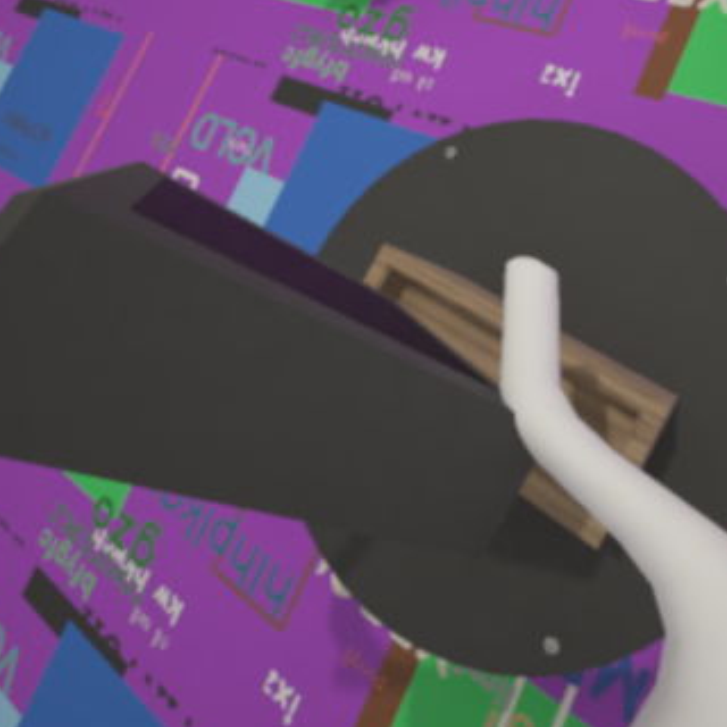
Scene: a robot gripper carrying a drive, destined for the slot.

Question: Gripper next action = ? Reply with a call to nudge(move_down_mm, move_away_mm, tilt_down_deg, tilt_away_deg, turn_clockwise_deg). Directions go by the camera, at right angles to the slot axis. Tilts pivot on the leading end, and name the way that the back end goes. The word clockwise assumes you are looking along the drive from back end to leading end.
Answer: nudge(-2.4, 2.7, 21, -27, 1)

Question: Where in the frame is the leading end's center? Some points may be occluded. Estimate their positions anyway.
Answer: [427, 389]

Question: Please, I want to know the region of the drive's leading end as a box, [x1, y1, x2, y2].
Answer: [358, 306, 549, 545]

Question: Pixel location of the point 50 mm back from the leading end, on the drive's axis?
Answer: [87, 237]

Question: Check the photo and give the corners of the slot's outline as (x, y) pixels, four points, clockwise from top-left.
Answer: [388, 267], [638, 413], [587, 513], [345, 345]

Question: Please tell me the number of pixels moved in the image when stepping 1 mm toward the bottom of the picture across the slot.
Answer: 4.5

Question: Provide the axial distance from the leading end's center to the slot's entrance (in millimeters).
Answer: 26 mm

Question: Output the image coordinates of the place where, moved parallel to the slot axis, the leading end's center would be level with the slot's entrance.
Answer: [487, 386]
